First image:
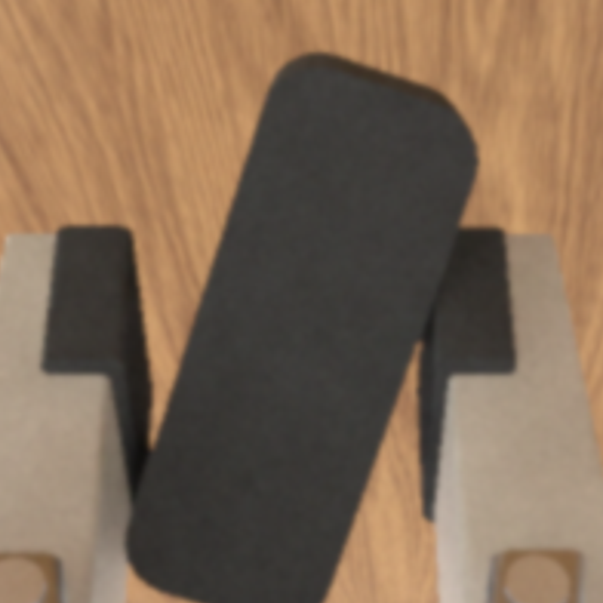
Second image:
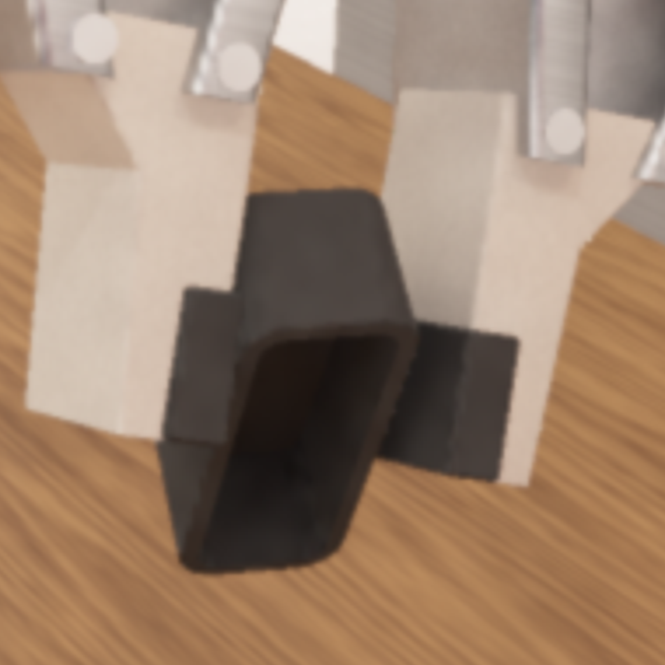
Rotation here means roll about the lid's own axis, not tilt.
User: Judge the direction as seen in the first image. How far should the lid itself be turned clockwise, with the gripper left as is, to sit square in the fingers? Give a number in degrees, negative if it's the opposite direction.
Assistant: -18.3

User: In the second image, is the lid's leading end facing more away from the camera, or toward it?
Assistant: toward

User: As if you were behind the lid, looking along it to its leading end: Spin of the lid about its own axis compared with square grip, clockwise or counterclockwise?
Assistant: clockwise

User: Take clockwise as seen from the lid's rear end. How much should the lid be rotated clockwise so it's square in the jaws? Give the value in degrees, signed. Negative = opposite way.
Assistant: -18.3

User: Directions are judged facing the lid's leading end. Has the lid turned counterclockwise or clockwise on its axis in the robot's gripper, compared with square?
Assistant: counterclockwise
